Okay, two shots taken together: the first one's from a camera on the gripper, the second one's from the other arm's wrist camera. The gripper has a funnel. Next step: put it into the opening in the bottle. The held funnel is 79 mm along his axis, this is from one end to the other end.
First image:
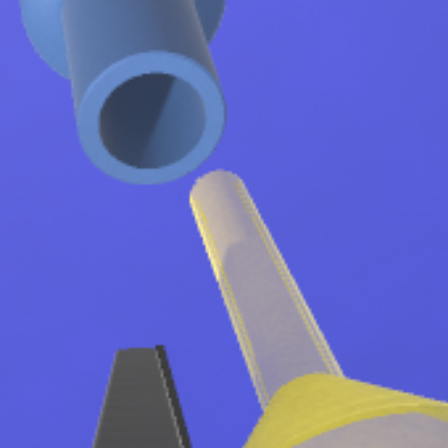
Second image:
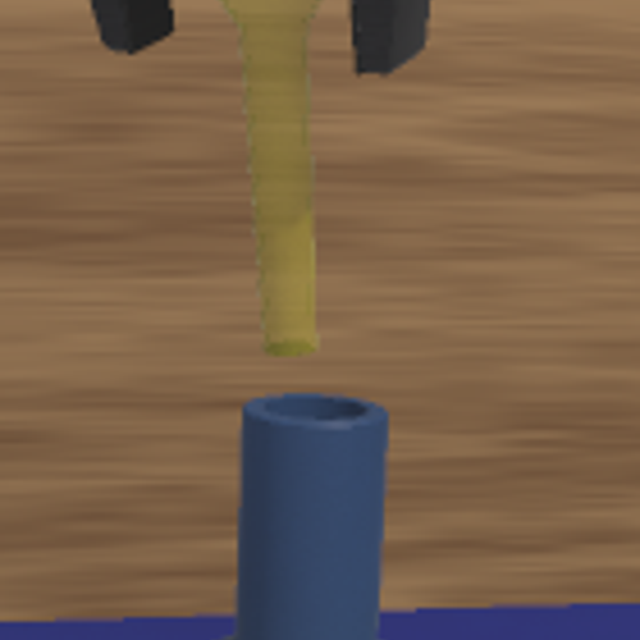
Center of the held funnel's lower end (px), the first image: (217, 195)
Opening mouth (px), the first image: (152, 122)
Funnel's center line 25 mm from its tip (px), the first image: (261, 296)
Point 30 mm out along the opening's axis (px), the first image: (182, 251)
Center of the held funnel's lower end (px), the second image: (290, 350)
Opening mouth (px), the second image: (315, 408)
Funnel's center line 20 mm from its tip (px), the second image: (283, 213)
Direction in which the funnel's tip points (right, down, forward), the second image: [0.06, 0.93, 0.36]
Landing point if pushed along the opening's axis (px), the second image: (288, 390)
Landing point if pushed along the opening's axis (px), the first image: (210, 172)
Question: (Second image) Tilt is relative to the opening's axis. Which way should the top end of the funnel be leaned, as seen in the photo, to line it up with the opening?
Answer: Right
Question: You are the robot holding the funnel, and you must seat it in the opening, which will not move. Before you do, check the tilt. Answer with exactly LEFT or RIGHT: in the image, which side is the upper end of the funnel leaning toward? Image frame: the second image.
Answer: LEFT
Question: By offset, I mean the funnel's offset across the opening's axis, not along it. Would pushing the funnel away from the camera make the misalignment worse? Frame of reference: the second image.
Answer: Yes
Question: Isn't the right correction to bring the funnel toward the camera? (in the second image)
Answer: Yes
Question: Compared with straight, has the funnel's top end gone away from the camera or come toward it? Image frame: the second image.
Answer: Toward
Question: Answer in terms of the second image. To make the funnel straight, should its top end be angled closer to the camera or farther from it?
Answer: It should be angled farther from the camera.
